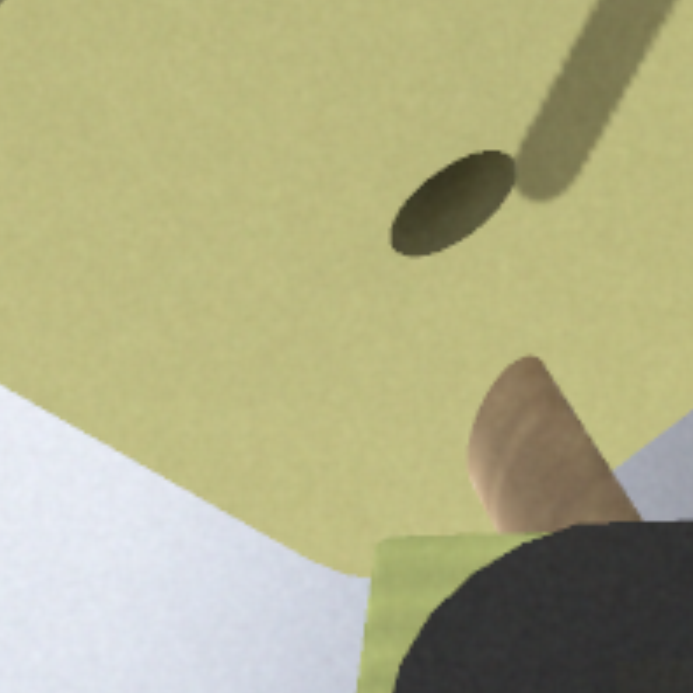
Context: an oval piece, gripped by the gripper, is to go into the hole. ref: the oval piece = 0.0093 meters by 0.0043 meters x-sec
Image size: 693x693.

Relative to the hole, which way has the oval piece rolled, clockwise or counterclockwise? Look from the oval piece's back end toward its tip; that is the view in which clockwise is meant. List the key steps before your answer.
Across its tip, its midline runs from (475, 418) to (539, 429)
Matched to the hole, that would run from (482, 406) to (532, 441)
So it's rolled about 23° counterclockwise
Final answer: counterclockwise
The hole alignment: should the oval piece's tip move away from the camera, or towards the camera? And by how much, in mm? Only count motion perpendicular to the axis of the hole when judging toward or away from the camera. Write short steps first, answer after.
Tip at (507, 424), hole at (452, 204)
Gap along the axis ≈ 11.9 mm
Pushed straight in, it lands at (492, 297)
Its miss has a component of 96.3 px away from the camera
Scale that way ≈ 12.39 px/mm
Offset = 96.3 / 12.39 = 7.8 mm
Final answer: towards, 7.8 mm
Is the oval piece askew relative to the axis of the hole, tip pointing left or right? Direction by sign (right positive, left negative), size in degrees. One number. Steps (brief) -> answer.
Tip at (507, 424)
10 mm back along its center line: (557, 511)
If it were straight, that would be at (522, 547)
The difference has a component of 38.2 px right
At about 18.08 px/mm, that's 38.2 / 18.08 = 2.1 mm
Its back end leans asin(2.1 / 10) = 12° that way, so its tip points left
Final answer: -12
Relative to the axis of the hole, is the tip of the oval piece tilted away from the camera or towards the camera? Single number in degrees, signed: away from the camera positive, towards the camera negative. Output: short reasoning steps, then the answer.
Tip at (507, 424)
10 mm back along its center line: (557, 511)
If it were straight, that would be at (522, 547)
The difference has a component of 25.7 px towards the camera
At about 12.42 px/mm, that's 25.7 / 12.42 = 2.1 mm
Its back end leans asin(2.1 / 10) = 12° that way, so its tip points away from the camera
Final answer: 12
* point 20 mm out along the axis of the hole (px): (475, 427)
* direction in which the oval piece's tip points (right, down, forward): [-0.33, -0.41, 0.85]
